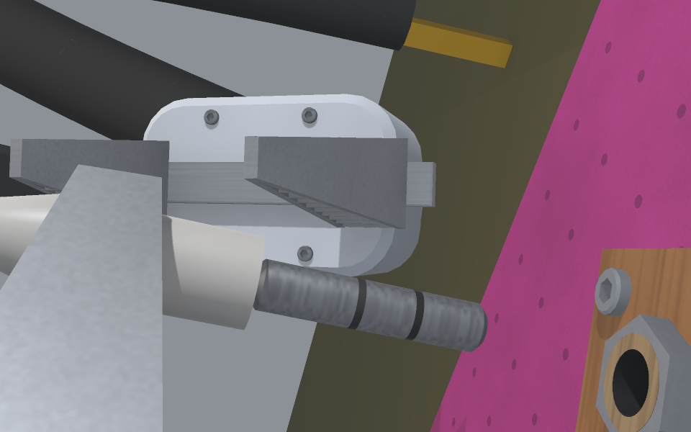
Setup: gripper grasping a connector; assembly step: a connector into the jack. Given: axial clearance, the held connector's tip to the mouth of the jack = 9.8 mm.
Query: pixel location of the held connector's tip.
(480, 328)
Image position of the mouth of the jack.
(630, 382)
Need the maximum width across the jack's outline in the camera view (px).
68 px
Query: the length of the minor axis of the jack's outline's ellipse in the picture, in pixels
37 px
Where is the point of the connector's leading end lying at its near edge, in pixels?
(487, 329)
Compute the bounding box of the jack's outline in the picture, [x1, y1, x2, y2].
[612, 349, 649, 416]
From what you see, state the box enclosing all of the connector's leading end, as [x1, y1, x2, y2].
[473, 312, 487, 346]
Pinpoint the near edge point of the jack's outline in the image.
(649, 386)
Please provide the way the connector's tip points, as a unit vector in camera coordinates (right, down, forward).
[0.96, 0.22, 0.20]
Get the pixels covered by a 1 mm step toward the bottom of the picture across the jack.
9.6
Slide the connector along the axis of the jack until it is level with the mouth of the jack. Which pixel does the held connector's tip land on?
(550, 340)
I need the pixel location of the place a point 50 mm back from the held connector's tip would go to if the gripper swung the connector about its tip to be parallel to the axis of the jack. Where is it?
(83, 262)
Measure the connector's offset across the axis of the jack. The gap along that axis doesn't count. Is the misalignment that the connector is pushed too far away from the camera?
Yes
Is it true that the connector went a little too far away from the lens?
Yes
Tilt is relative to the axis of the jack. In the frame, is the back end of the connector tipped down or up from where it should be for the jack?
up
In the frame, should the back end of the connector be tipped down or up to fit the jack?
down
